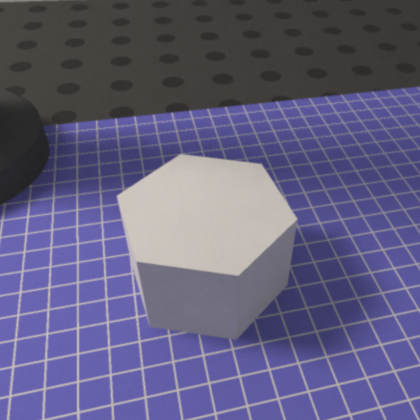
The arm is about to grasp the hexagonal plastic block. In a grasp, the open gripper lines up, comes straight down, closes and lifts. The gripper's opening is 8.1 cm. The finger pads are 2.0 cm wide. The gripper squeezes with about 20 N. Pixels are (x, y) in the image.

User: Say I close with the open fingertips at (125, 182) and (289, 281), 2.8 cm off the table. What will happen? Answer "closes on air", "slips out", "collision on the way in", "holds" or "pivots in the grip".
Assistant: holds
